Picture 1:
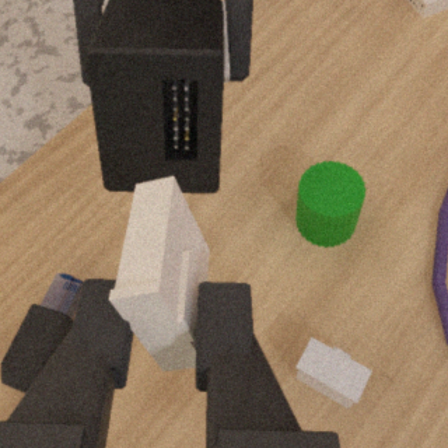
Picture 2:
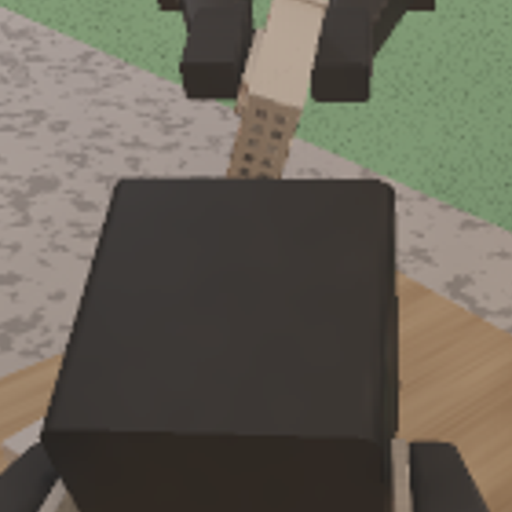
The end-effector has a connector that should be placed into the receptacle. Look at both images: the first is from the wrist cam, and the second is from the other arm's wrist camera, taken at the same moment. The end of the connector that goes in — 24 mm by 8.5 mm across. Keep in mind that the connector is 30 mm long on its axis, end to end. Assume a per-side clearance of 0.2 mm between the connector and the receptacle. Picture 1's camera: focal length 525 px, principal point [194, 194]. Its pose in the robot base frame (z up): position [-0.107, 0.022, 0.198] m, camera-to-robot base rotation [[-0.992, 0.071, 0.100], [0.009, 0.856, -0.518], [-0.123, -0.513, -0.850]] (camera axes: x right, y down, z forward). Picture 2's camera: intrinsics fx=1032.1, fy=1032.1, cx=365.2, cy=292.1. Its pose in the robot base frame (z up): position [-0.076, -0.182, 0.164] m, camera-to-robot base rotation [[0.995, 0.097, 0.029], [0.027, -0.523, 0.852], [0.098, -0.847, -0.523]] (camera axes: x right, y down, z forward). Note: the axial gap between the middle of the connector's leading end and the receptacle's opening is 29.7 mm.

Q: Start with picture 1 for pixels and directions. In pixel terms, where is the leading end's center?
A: [174, 217]
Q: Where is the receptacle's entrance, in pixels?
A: [180, 122]
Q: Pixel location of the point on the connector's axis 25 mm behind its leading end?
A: [163, 312]
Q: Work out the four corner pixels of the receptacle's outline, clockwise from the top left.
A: [161, 79], [198, 80], [197, 160], [165, 160]
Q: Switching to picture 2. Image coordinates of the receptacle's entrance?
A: [226, 279]
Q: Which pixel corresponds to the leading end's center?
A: [258, 160]
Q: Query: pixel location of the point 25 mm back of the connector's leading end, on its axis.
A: [280, 68]
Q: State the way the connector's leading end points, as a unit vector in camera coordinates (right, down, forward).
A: [-0.09, 0.72, -0.68]
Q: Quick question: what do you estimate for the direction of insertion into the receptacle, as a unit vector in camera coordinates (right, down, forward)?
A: [-0.06, 0.77, -0.64]
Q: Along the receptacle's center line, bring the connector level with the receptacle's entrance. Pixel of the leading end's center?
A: [231, 309]
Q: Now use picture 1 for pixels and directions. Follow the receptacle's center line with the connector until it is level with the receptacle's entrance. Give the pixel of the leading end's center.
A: [181, 142]
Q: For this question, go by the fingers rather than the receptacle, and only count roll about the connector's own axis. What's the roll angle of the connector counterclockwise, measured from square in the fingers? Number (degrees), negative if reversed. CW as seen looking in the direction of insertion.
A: 19
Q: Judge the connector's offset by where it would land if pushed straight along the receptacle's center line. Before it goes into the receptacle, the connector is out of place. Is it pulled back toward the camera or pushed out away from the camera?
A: Pushed out
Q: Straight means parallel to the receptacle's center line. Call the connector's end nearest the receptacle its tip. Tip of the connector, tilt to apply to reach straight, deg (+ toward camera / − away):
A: -4°
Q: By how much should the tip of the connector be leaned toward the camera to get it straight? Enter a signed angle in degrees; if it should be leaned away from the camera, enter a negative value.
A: -4°
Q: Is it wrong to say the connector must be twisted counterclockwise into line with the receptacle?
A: Yes
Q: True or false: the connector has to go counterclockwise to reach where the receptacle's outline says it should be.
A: False.
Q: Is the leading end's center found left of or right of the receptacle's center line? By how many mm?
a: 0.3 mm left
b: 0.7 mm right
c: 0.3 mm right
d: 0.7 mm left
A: b
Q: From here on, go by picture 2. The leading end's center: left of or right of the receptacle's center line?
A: right
